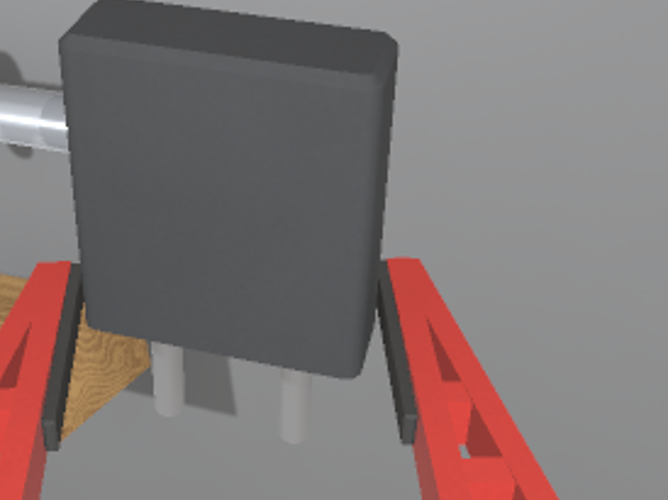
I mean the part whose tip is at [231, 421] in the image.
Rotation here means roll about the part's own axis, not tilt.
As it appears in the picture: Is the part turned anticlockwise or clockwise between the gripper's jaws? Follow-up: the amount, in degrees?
Clockwise, 17°
